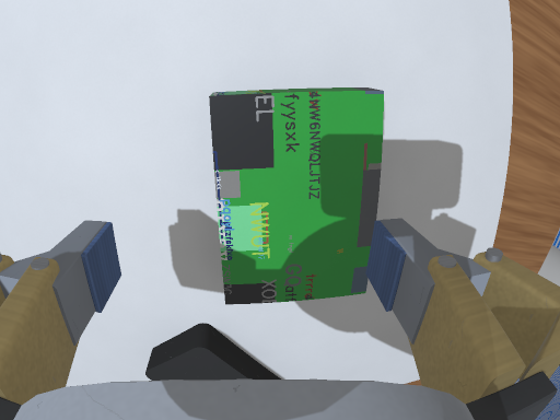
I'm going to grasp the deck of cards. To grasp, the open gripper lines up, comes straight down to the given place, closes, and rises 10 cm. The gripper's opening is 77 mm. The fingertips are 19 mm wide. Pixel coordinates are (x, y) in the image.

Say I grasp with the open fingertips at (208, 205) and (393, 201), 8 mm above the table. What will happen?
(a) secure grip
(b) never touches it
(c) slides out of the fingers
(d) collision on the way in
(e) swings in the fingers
a
